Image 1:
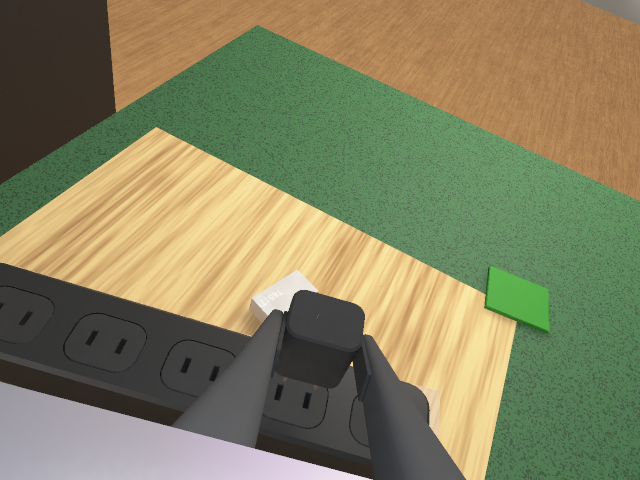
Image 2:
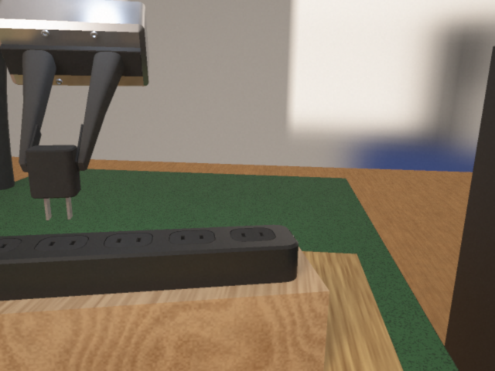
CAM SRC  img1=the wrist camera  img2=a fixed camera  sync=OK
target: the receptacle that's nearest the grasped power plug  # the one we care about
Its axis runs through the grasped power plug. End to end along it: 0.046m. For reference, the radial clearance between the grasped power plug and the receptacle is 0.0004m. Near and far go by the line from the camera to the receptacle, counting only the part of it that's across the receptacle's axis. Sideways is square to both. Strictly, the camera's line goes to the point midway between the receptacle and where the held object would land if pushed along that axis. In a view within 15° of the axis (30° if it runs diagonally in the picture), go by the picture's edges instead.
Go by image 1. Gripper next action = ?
It's lined up and straight, so slide it straight in.
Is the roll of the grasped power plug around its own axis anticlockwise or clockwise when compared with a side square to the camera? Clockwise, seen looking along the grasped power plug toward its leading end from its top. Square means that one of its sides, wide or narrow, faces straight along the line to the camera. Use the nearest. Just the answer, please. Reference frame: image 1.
anticlockwise
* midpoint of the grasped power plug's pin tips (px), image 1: [300, 378]
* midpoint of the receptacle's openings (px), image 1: [292, 396]
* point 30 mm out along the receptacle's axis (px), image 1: [307, 363]
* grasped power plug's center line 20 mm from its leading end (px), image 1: [311, 354]
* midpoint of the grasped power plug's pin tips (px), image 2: [59, 218]
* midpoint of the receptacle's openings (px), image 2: [62, 243]
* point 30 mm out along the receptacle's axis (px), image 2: [57, 198]
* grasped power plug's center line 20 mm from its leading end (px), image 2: [56, 188]
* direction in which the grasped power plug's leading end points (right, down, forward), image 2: [-0.02, 0.97, 0.26]
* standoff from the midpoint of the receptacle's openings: 16.6 mm
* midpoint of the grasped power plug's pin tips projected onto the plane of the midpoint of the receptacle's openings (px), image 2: [62, 243]
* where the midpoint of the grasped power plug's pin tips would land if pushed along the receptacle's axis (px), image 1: [292, 396]
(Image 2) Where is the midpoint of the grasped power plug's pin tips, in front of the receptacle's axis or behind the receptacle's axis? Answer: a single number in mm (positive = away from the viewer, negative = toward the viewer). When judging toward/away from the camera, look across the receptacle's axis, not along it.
-0.1
